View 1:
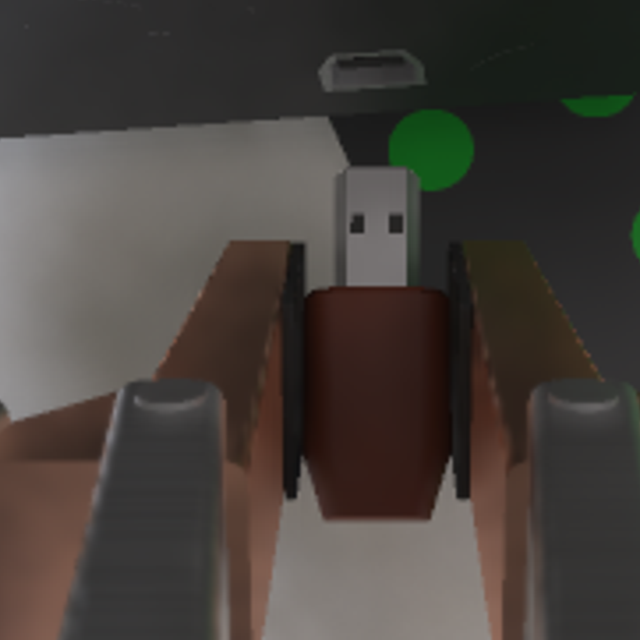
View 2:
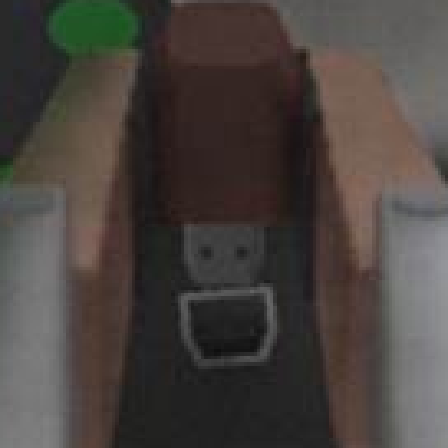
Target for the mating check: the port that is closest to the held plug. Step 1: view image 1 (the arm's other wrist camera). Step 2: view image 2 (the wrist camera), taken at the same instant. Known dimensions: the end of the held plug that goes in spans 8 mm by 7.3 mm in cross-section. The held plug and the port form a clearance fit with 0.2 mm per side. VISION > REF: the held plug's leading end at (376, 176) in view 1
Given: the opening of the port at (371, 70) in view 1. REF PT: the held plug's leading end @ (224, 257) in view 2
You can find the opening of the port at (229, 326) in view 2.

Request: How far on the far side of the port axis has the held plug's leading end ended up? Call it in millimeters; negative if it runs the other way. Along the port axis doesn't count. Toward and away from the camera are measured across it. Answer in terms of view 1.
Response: 1.6
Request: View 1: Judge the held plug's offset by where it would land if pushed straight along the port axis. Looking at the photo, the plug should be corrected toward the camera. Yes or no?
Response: Yes
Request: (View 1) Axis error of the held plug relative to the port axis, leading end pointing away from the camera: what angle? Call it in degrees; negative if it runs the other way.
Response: 0
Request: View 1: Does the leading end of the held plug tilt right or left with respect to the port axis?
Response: Right
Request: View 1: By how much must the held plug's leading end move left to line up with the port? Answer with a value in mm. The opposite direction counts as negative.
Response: 0.0
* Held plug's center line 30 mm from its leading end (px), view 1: (376, 492)
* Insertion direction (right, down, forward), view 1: [-0.05, -0.97, 0.24]
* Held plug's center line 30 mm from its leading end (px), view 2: (224, 51)
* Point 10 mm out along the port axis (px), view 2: (224, 271)
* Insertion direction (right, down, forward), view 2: [0.05, 0.70, 0.71]
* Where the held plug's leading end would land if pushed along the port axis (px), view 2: (228, 314)
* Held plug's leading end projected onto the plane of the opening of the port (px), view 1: (372, 76)
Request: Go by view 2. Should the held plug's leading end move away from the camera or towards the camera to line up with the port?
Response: Towards
